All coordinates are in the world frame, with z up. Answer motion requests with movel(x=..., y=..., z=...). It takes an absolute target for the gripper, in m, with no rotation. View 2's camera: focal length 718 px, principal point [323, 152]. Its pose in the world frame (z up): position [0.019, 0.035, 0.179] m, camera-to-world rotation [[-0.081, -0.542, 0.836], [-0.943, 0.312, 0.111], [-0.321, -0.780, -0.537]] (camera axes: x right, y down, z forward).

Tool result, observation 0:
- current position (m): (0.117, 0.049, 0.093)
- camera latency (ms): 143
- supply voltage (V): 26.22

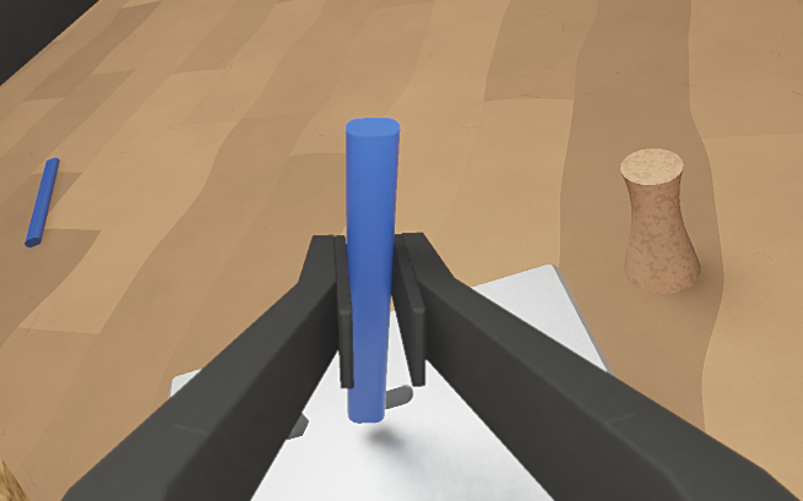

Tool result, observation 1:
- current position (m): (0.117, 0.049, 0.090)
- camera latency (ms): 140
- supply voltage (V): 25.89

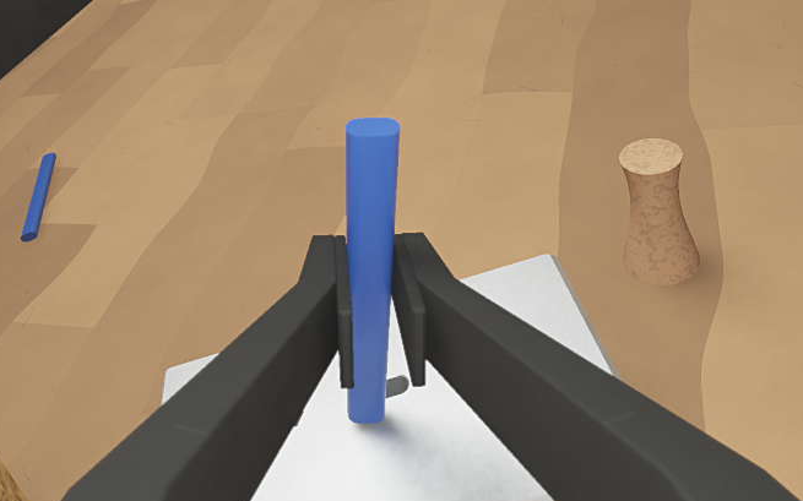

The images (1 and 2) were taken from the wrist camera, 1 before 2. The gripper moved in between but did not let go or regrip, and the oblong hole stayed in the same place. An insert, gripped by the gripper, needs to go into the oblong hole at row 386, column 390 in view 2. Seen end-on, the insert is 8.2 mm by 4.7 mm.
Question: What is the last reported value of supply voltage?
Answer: 25.89 V
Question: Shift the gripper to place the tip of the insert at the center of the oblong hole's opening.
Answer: movel(x=0.123, y=0.043, z=0.089)
